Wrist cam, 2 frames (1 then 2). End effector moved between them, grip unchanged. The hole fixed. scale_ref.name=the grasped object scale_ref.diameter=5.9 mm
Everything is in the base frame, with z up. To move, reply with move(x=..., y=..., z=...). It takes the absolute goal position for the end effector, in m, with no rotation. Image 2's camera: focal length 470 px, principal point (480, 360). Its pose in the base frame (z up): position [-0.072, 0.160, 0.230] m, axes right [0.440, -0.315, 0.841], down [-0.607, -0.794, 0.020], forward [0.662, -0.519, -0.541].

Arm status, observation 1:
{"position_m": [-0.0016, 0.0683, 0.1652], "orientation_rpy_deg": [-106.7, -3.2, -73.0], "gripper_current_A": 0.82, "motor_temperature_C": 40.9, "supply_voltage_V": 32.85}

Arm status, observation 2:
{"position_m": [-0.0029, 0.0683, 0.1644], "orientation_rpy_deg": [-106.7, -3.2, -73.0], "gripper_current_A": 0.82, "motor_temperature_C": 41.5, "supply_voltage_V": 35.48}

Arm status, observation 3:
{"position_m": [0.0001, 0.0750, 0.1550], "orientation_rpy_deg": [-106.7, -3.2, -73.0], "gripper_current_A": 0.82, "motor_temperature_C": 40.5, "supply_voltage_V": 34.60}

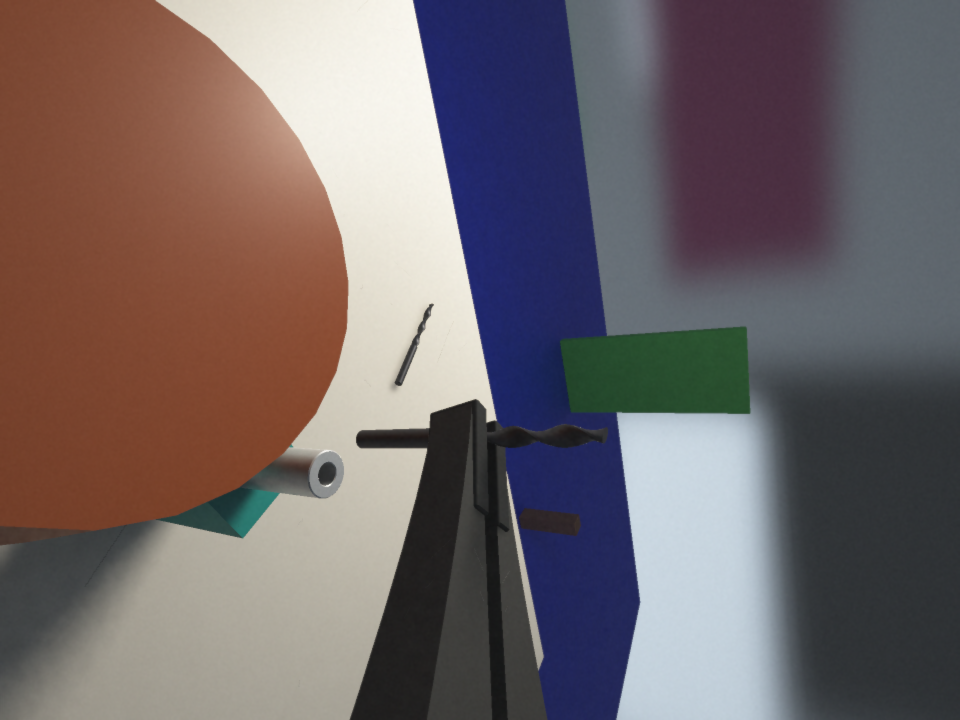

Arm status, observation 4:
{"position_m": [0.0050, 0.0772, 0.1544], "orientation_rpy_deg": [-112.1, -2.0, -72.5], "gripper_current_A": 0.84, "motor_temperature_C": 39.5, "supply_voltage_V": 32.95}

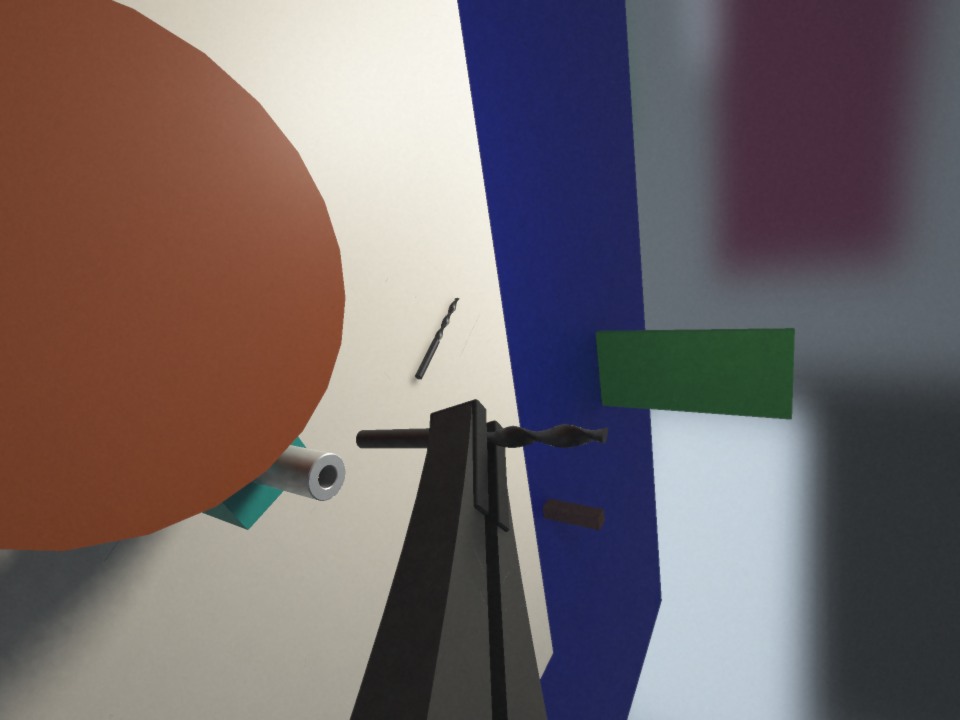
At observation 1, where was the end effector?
[-0.0016, 0.0683, 0.1652]

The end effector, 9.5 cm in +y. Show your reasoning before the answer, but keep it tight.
Now at [0.0050, 0.0772, 0.1544]
Move by [0.0000, 0.0950, 0.0000]
x: 0.0050 + 0.0000 = 0.0050
y: 0.0772 + 0.0950 = 0.1722
z: 0.1544 + 0.0000 = 0.1544
Answer: move(x=0.0050, y=0.1722, z=0.1544)
